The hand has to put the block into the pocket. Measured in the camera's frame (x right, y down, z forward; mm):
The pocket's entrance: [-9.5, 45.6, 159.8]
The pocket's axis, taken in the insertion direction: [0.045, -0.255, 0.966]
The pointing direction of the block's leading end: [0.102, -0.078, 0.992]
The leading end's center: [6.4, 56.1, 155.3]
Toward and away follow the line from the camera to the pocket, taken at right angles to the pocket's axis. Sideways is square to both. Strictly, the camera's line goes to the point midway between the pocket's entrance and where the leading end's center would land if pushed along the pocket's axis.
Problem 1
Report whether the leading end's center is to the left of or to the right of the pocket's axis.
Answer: right
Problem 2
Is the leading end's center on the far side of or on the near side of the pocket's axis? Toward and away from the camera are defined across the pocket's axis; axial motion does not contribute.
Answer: far side
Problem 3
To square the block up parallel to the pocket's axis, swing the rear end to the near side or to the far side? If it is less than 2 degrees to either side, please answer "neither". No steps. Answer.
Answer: far side
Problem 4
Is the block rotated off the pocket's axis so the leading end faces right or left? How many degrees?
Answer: right, 4 degrees
